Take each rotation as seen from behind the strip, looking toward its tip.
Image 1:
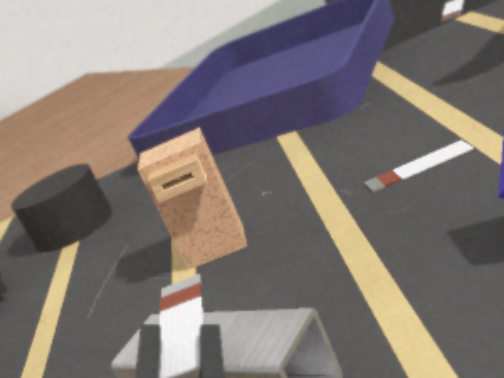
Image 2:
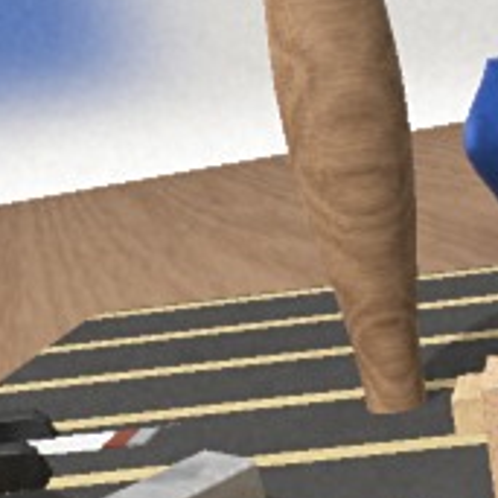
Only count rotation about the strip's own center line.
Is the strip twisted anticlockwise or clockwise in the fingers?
Anticlockwise
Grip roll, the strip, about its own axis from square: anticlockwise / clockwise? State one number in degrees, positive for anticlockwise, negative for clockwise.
+24
